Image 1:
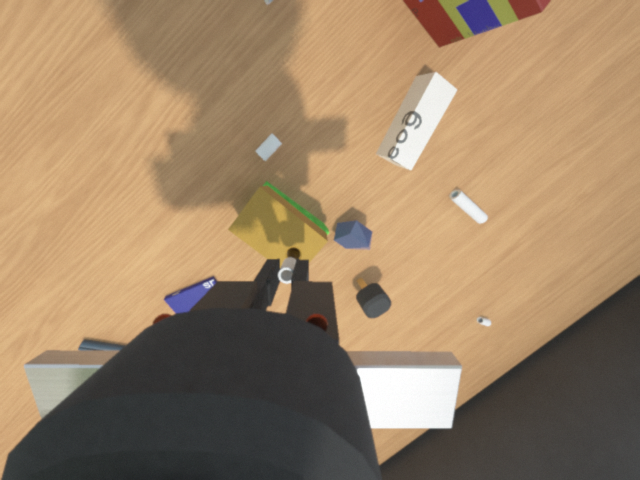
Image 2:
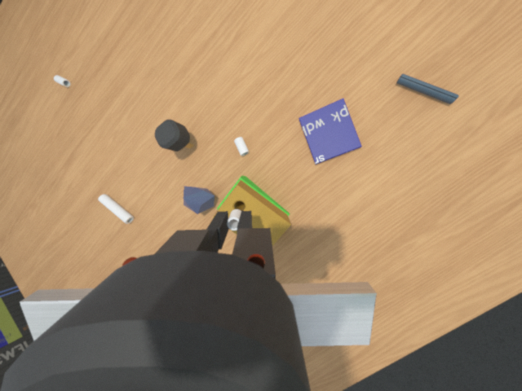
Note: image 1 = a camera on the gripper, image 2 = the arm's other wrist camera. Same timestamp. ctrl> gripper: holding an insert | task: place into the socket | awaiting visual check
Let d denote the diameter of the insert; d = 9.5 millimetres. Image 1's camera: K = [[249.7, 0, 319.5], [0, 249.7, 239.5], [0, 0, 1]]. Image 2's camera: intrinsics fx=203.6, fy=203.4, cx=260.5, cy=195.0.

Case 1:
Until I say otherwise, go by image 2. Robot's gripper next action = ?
It's lined up and straight, so push it straight in.
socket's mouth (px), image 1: (293, 254)
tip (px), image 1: (290, 264)
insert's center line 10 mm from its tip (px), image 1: (288, 270)
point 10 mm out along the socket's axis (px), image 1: (292, 259)
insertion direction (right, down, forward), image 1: [-0.01, -0.25, 0.97]
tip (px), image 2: (236, 215)
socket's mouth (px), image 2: (239, 206)
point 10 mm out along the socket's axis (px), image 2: (238, 210)
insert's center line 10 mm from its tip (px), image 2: (235, 220)
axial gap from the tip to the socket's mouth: 21 mm
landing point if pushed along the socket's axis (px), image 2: (239, 206)
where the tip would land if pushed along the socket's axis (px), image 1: (293, 254)
